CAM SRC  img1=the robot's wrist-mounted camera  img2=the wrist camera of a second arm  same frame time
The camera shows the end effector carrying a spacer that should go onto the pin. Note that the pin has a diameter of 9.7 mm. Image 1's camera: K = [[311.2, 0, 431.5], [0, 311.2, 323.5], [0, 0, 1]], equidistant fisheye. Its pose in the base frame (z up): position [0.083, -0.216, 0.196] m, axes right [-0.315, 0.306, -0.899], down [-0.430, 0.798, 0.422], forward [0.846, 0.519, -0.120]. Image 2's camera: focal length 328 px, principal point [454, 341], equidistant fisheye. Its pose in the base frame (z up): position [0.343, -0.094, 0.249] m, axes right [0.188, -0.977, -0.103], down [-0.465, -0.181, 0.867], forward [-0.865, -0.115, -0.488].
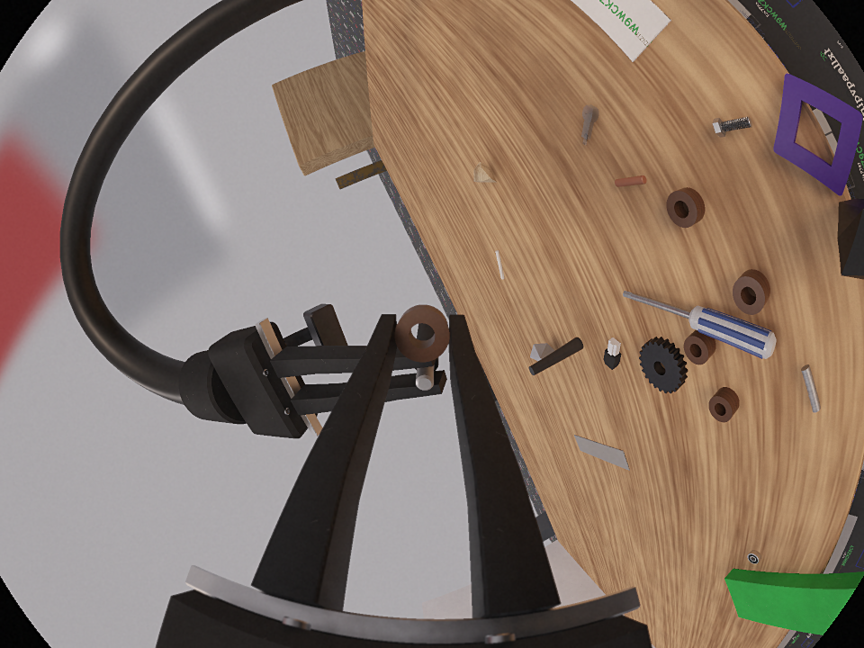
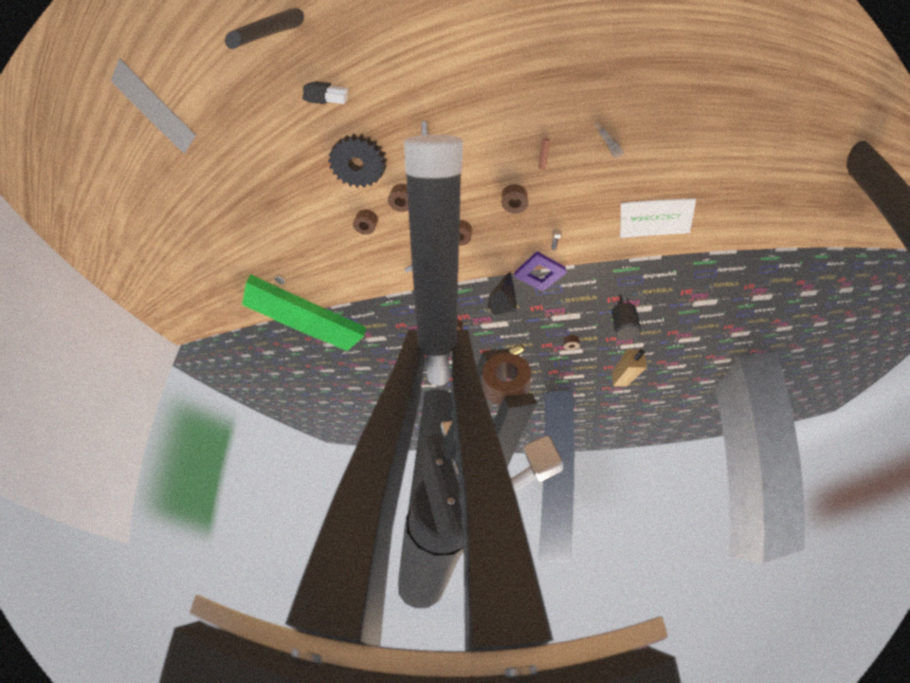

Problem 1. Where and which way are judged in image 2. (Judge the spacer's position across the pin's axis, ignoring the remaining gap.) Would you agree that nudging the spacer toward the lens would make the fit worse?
No

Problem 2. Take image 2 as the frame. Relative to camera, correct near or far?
Near

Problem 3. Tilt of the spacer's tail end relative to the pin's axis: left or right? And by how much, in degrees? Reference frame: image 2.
right, 9°

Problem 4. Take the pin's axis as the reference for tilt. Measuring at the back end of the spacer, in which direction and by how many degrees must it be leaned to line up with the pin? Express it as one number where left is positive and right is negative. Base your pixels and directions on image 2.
+9°
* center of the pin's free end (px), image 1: [424, 384]
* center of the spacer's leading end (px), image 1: [423, 329]
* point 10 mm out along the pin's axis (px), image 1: [424, 394]
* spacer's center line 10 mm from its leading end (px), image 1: [422, 334]
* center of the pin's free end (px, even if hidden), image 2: [438, 378]
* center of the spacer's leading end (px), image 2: [506, 371]
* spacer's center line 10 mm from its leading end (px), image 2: [507, 383]
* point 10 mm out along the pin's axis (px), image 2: [438, 392]
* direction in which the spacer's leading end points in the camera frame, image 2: [-0.14, -0.67, -0.72]
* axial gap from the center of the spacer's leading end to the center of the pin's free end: 4.8 mm
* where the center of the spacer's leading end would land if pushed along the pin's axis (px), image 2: [508, 364]
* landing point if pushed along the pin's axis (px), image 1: [423, 325]

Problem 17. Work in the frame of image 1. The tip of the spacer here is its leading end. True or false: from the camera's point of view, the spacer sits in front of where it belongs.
True

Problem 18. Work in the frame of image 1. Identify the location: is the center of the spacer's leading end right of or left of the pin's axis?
left
